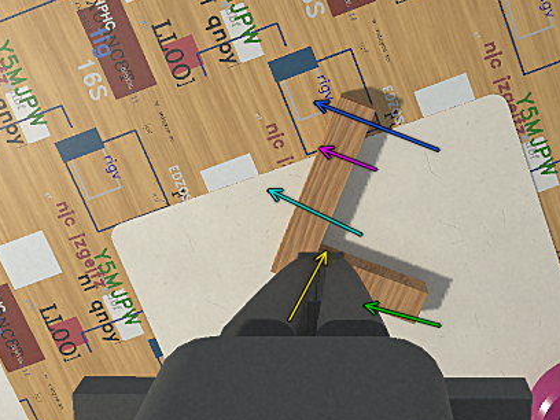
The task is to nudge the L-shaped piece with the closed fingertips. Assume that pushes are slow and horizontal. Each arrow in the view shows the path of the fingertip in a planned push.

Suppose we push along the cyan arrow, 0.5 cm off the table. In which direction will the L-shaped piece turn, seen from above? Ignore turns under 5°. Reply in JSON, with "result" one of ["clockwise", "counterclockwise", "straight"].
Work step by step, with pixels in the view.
The push goes from (360, 234) to (269, 190).
In the view, it goes mostly left.
The center of mass is at (339, 225).
The push's line passes through the center of mass.
Pushing left, through the center of mass, slides it with almost no turn.
Answer: {"result": "straight"}
